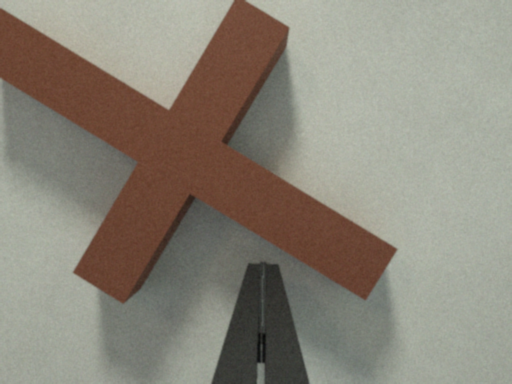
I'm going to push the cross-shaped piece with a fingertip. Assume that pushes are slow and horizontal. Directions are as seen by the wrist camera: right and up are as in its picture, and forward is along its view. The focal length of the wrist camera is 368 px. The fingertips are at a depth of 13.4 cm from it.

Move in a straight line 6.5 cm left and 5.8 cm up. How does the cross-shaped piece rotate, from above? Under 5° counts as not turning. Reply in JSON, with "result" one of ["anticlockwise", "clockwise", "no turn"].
{"result": "clockwise"}
